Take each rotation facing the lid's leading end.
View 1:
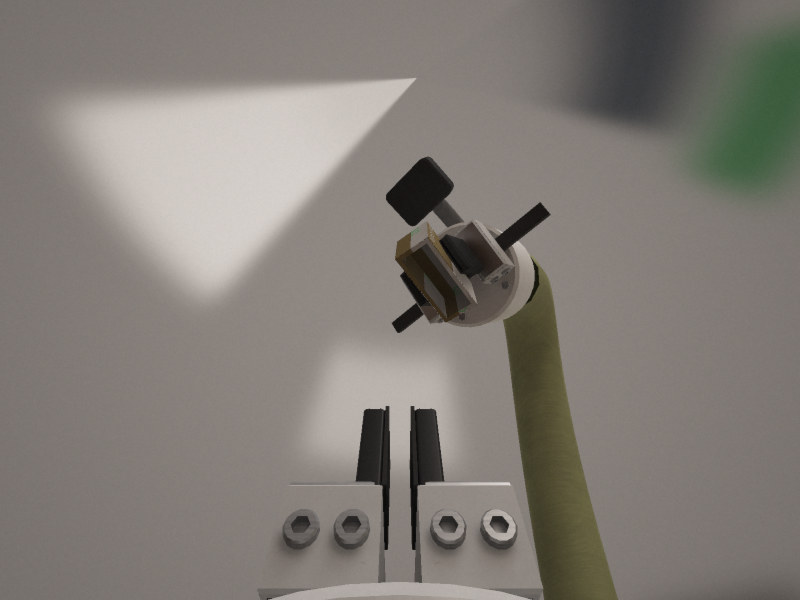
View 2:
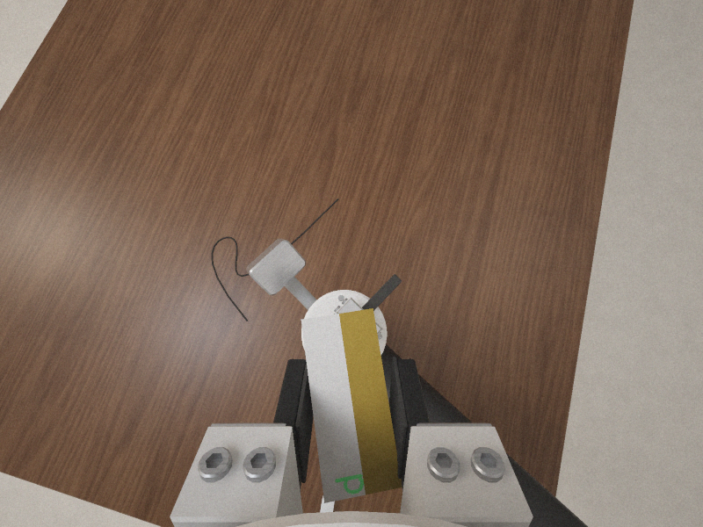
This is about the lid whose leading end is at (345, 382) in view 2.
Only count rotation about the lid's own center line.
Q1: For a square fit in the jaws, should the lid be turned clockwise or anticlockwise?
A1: Anticlockwise
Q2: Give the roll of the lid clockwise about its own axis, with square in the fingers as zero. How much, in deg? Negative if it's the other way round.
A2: 8.8
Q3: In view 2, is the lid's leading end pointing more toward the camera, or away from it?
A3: Away
